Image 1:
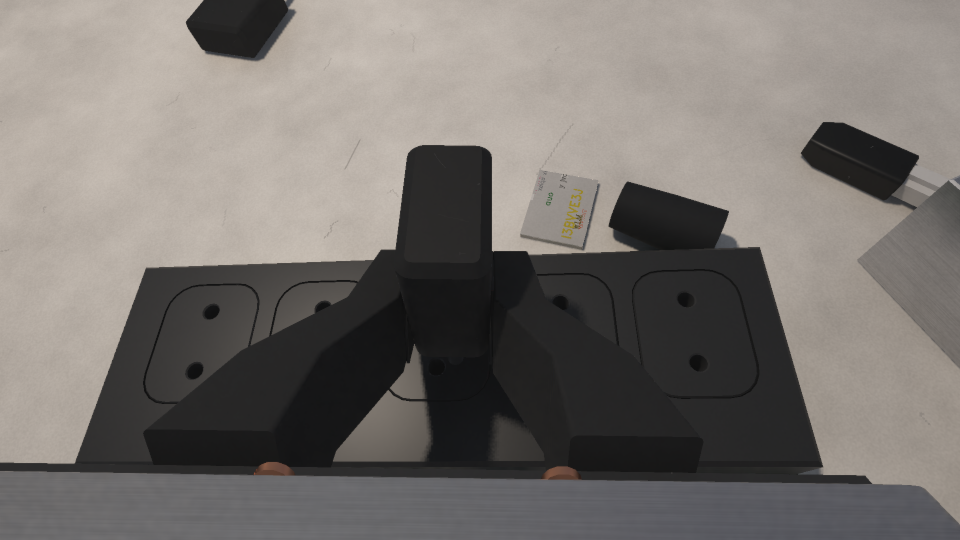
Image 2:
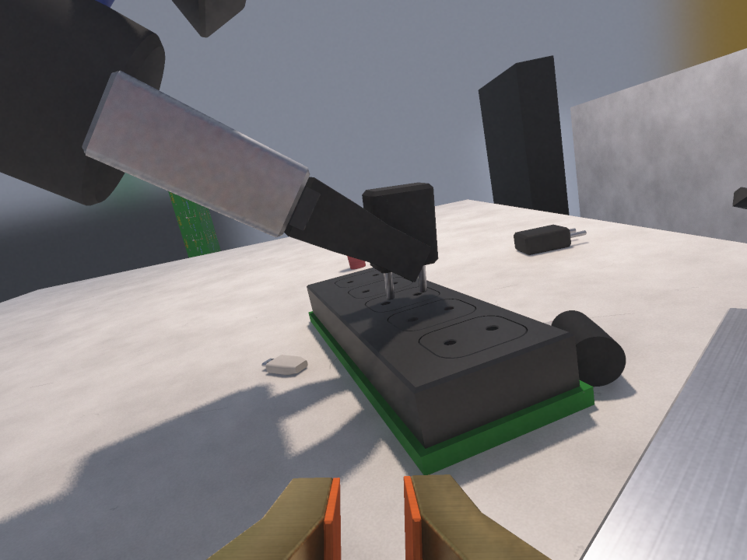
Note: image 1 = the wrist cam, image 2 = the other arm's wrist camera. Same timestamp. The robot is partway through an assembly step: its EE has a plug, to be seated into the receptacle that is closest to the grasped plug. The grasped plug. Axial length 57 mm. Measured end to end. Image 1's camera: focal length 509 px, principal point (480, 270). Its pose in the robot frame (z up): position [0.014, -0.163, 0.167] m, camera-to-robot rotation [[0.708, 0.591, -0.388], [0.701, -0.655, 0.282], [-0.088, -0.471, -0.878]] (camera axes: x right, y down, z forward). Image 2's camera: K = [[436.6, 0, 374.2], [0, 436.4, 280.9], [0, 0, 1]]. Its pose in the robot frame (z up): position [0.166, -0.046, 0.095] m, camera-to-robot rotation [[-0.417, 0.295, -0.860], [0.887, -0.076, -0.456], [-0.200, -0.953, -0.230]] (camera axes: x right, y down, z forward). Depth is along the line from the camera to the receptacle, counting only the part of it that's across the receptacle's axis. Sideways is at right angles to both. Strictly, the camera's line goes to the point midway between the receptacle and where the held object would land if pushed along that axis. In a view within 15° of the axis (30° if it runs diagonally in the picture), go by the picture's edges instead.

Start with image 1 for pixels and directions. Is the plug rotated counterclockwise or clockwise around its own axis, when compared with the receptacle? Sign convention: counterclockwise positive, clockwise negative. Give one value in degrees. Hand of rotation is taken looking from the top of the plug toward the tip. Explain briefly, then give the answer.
Across its tip, its midline runs from (449, 327) to (464, 327)
Matched to the receptacle, that would run from (449, 327) to (464, 327)
So it's rolled about 0°
So: 0

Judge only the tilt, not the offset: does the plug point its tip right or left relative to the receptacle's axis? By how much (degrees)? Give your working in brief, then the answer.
Tip at (457, 327)
50 mm back along its center line: (447, 220)
If it were straight, that would be at (425, 234)
The difference has a component of 25.9 px right
At about 4.92 px/mm, that's 25.9 / 4.92 = 5.3 mm
Its top leans asin(5.3 / 50) = 6° that way, so its tip points left
So: left, 6°

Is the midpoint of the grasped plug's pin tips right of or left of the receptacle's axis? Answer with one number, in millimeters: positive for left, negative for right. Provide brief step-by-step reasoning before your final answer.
Tip at (457, 327), receptacle at (438, 335)
Gap along the axis ≈ 2.9 mm
Pushed straight in, it lands at (458, 330)
Its miss has a component of 20.5 px right
Scale that way ≈ 3.43 px/mm
Offset = 20.5 / 3.43 = 6.0 mm
So: -6.0

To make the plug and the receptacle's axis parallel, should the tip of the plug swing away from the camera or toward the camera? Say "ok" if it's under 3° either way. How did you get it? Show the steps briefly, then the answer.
Tip at (457, 327)
50 mm back along its center line: (447, 220)
If it were straight, that would be at (425, 234)
The difference has a component of 6.0 px away from the camera
At about 4.09 px/mm, that's 6.0 / 4.09 = 1.5 mm
Its top leans asin(1.5 / 50) = 2° that way, so its tip points toward the camera
So: ok

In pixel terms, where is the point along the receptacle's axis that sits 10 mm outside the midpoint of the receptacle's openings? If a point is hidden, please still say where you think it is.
(432, 322)

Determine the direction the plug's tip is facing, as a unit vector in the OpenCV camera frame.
[0.00, 0.53, 0.85]

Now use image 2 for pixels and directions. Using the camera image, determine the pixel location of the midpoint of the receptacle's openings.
(401, 298)

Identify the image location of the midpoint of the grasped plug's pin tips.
(407, 294)

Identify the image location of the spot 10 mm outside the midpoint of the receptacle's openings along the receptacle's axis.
(398, 281)

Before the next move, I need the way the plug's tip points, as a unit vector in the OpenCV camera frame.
[0.11, 0.95, 0.29]

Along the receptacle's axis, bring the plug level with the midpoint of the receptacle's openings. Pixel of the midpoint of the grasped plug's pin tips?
(408, 300)

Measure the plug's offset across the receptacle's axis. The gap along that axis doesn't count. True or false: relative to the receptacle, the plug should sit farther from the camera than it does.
True

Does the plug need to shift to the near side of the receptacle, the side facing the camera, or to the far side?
far

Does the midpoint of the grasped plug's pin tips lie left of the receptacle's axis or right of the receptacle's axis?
right

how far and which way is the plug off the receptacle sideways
3.2 mm right
